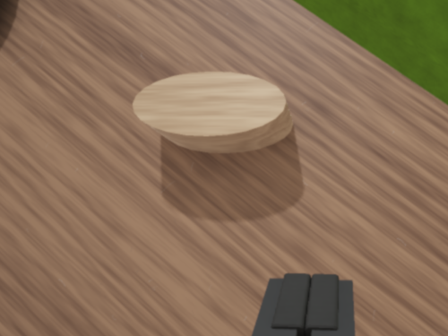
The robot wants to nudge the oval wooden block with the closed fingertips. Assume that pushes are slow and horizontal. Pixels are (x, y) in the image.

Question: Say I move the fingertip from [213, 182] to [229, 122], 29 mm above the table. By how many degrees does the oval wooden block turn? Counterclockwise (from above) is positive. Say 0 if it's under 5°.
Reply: 9
